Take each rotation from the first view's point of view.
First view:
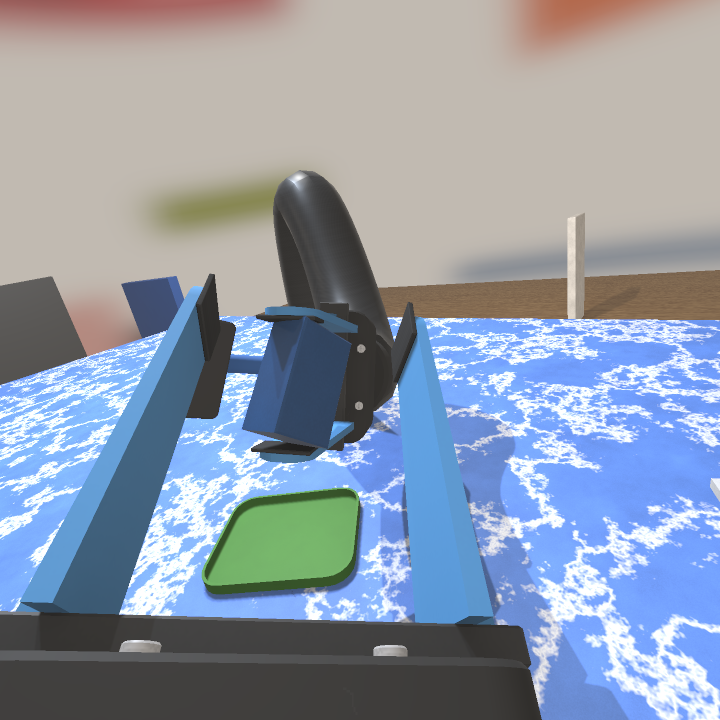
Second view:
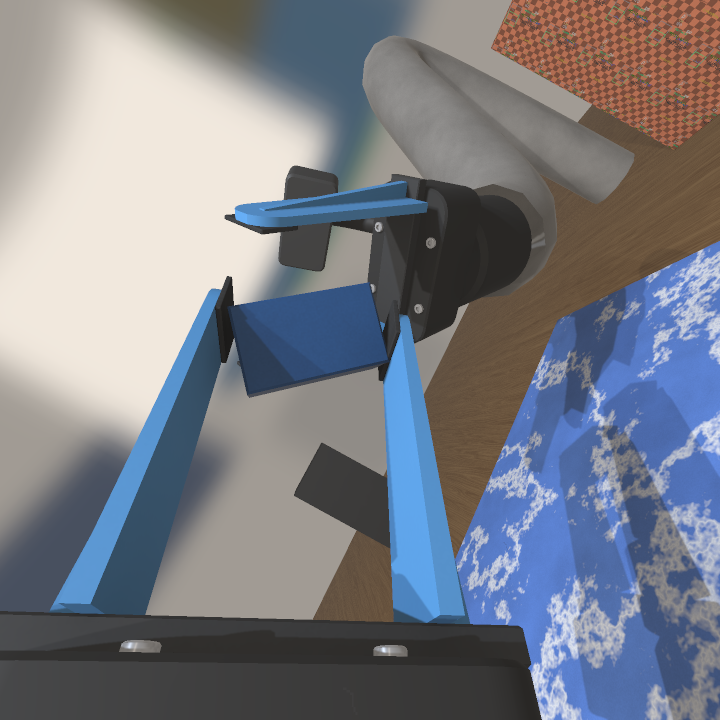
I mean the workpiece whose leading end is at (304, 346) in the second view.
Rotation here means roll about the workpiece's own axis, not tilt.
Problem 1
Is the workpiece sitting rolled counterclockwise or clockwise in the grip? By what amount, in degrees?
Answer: 20° clockwise
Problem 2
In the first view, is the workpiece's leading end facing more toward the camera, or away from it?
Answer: Toward
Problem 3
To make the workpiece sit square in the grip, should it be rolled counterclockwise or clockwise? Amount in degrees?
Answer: 20° counterclockwise
